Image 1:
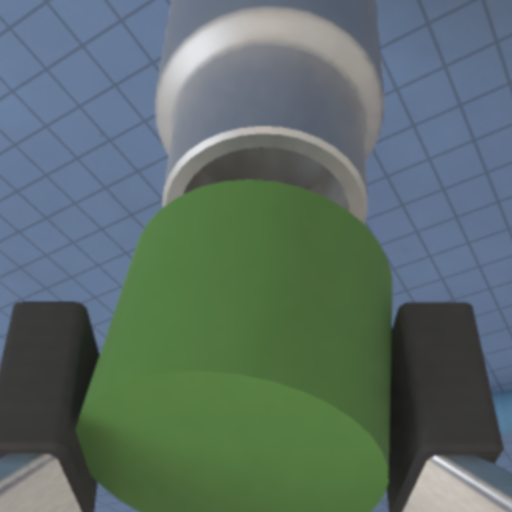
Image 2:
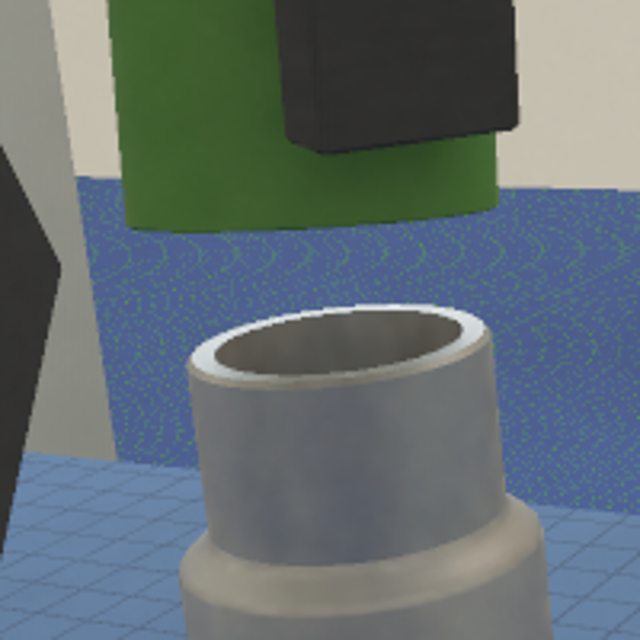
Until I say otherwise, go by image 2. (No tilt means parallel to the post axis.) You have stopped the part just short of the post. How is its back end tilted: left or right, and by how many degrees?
Right, 2°
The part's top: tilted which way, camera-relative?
Away from the camera.
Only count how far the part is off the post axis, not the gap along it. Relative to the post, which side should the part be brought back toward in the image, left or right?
Right
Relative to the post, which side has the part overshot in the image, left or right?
Left
